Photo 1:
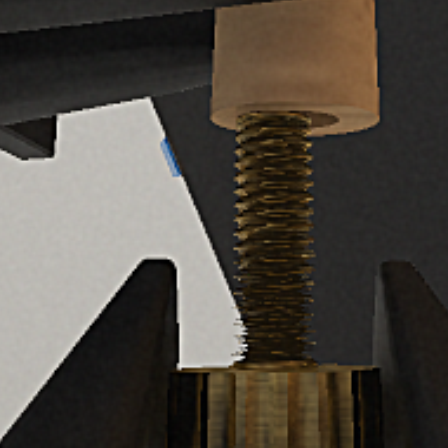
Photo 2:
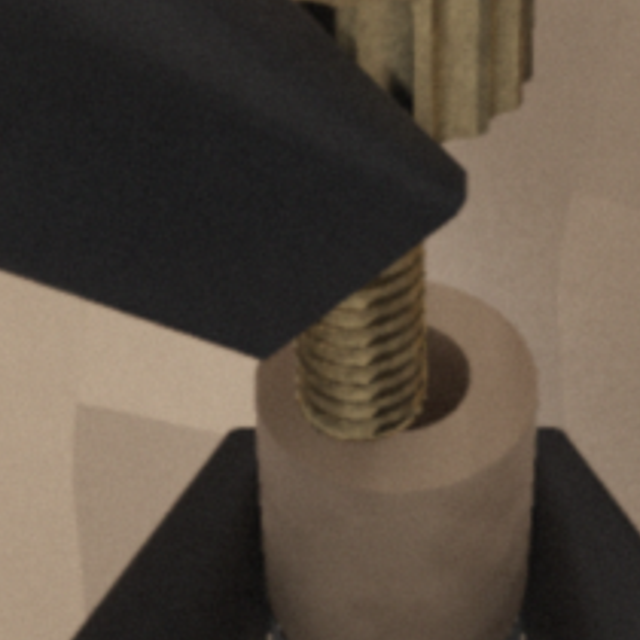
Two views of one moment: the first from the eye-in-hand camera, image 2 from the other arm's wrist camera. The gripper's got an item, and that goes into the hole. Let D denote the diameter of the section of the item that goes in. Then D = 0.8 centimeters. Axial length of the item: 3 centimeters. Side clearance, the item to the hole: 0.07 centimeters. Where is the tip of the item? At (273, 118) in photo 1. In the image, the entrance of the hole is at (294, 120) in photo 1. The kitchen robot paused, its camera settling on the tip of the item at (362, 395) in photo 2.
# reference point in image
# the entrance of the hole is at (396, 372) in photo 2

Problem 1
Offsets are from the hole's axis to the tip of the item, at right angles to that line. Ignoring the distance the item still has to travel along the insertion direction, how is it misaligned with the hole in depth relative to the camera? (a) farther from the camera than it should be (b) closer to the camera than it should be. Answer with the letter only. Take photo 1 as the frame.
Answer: b

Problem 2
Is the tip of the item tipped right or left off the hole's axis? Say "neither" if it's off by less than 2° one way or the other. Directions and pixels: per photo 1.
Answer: neither

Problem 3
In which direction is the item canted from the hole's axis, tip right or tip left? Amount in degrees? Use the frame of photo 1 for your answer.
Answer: left, 1°

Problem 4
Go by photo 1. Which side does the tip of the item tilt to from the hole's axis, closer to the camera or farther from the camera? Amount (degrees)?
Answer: farther, 1°

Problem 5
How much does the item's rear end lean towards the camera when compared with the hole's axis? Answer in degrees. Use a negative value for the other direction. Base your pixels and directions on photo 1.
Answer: 1
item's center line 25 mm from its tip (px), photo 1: (275, 404)
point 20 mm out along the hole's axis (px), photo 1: (294, 336)
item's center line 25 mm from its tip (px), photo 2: (349, 20)
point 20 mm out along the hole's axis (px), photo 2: (396, 92)
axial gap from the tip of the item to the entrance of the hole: 0.2 mm
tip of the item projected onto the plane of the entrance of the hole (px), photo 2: (362, 398)
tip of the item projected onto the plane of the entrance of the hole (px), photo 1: (273, 116)
